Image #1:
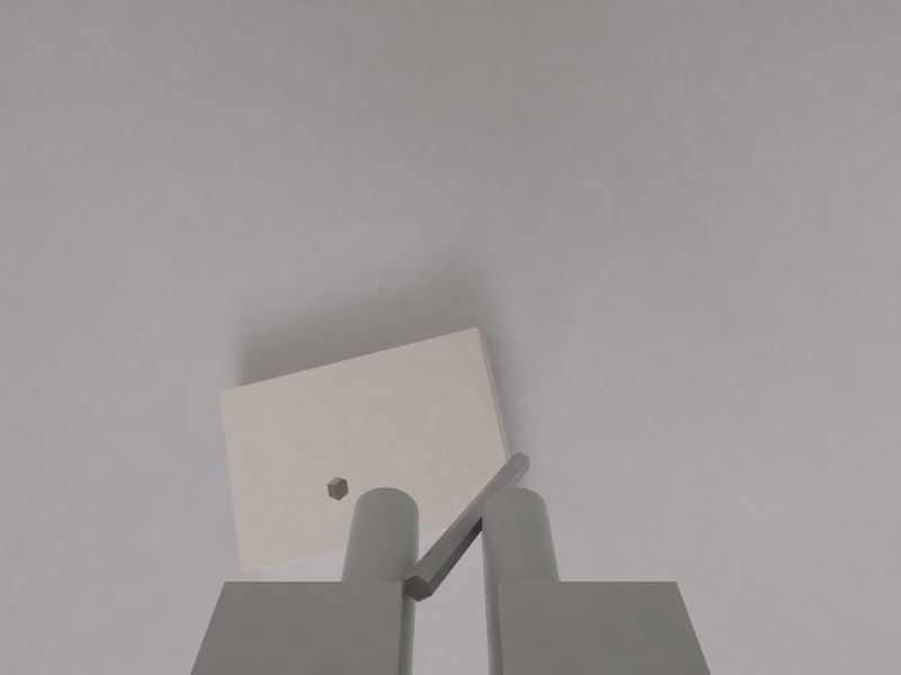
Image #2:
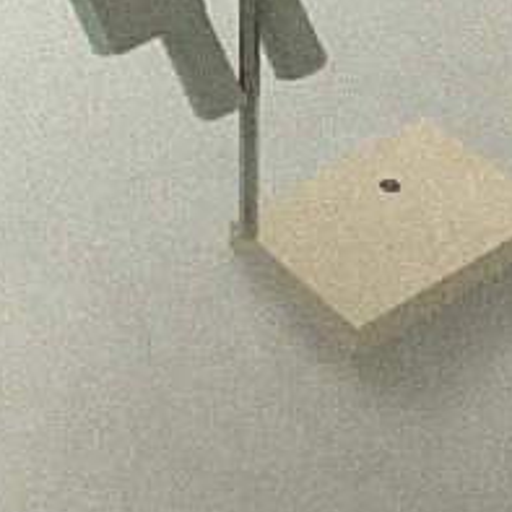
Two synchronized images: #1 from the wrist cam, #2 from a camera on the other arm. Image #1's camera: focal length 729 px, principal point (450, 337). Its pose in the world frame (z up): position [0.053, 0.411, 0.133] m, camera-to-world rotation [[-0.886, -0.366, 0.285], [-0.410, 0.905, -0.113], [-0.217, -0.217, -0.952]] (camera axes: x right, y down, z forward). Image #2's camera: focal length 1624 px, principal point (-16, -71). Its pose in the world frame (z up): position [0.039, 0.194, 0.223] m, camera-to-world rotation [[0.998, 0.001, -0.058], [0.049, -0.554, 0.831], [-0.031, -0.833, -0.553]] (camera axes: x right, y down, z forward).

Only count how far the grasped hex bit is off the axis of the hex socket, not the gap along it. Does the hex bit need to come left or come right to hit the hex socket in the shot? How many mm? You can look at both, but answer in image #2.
Right, 24.5 mm
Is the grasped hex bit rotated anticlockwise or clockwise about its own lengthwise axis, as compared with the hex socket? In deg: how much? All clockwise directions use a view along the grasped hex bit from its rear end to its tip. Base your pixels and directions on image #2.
13° clockwise
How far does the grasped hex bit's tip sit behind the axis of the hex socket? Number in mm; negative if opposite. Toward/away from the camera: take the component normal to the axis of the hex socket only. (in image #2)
-23.0
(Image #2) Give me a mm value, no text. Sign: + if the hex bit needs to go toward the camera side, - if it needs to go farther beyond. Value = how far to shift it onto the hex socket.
-23.0
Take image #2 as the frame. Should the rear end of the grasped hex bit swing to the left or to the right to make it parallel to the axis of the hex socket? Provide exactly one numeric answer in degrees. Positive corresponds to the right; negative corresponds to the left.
5
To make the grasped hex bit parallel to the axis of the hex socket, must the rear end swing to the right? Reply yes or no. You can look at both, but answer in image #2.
yes
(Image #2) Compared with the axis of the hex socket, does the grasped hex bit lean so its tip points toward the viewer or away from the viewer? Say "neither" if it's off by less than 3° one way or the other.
toward
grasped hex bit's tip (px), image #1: (521, 461)
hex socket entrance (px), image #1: (337, 488)
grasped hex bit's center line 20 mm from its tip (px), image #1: (487, 502)
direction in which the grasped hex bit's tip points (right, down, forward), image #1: [0.33, -0.13, 0.94]
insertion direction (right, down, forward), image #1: [0.22, 0.22, 0.95]
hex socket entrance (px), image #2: (390, 185)
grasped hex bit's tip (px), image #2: (249, 237)
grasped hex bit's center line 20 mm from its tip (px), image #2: (249, 133)
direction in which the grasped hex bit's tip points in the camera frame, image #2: [0.04, 0.97, 0.22]
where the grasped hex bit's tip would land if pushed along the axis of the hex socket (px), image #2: (248, 250)
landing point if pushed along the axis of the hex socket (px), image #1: (523, 462)
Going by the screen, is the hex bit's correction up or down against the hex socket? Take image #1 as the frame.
The correction is down on the screen.
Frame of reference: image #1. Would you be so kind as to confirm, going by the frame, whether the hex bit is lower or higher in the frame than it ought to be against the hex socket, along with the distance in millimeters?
Higher, 4.2 mm
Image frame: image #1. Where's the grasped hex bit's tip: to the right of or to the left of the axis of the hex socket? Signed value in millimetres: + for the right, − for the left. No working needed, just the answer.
33.3
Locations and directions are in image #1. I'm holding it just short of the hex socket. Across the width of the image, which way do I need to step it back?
To the left.
